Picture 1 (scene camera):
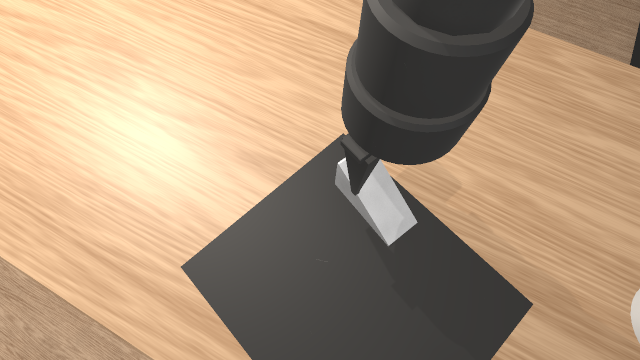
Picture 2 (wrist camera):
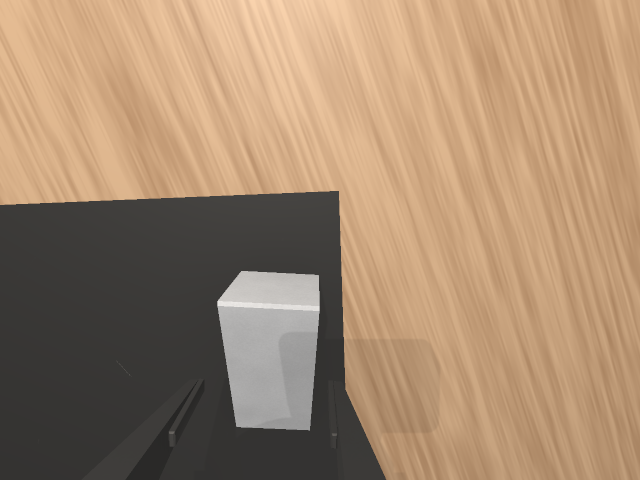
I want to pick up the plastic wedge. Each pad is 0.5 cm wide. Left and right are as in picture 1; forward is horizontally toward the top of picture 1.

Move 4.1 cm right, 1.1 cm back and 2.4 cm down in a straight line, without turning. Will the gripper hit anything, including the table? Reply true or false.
false
